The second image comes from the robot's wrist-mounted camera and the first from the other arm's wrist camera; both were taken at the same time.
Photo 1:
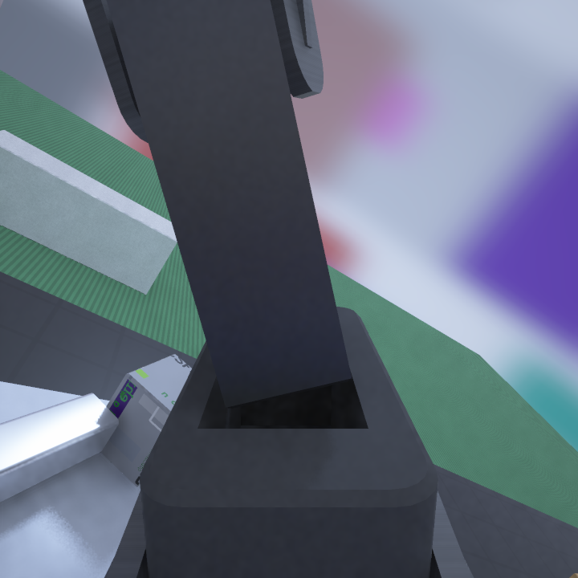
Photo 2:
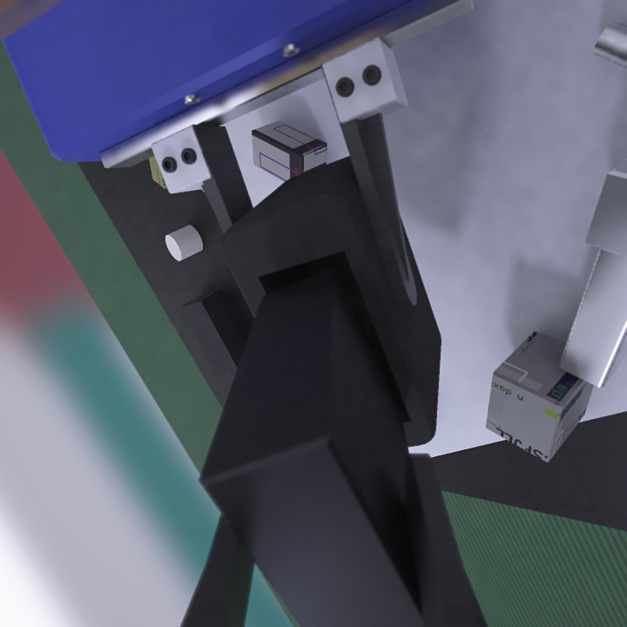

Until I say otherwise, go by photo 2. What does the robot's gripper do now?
Tilt the held block's tail end 10 deg left and 8 deg away from the camera, pivoting on its leading end. Twist it 3 deg clockwise, as seen from its tail end. Then push it straight in.

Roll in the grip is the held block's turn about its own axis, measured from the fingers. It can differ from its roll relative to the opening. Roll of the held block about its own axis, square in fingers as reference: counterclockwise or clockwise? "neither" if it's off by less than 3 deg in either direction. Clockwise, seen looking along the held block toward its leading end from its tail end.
counterclockwise
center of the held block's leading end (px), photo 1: x=284, y=341
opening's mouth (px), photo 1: x=284, y=356
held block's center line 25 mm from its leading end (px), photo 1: x=258, y=239
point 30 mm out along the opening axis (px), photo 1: x=284, y=230
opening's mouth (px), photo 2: x=337, y=351
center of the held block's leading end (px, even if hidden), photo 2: x=335, y=358
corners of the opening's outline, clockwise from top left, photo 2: x=258, y=276, x=344, y=250, x=411, y=421, x=332, y=433
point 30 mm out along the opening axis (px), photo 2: x=314, y=411
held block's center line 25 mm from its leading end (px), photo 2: x=335, y=404
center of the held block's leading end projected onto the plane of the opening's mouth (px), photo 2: x=338, y=352
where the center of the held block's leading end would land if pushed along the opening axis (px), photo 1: x=284, y=355
